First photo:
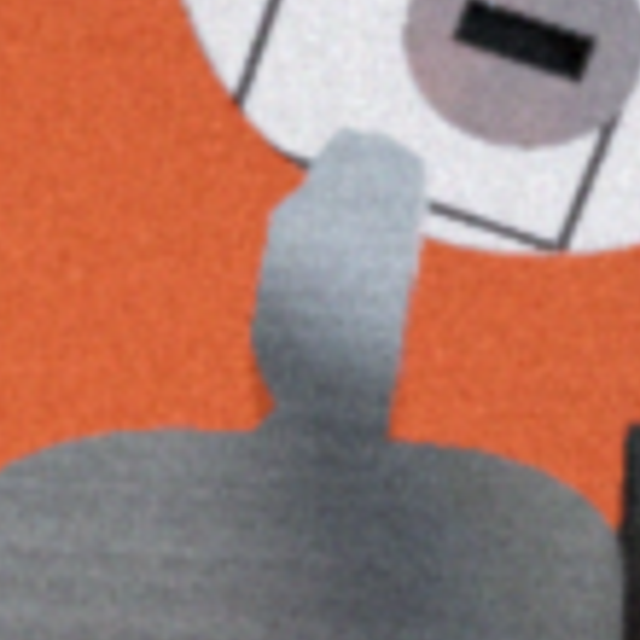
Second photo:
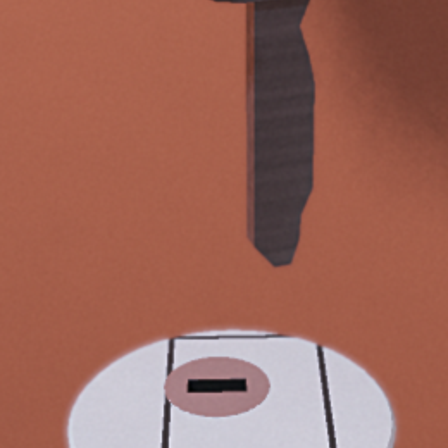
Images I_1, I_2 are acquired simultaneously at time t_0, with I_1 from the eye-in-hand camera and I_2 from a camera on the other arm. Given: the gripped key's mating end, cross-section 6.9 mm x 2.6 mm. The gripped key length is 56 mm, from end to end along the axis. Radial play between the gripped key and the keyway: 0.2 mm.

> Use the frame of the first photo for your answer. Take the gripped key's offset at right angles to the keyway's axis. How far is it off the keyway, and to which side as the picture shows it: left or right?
7.5 mm to the left
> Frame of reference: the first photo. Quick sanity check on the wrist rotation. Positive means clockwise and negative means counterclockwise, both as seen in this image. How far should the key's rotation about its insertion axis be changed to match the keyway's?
18°
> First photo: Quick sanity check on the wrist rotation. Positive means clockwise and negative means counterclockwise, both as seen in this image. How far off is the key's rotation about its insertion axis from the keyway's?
-18°
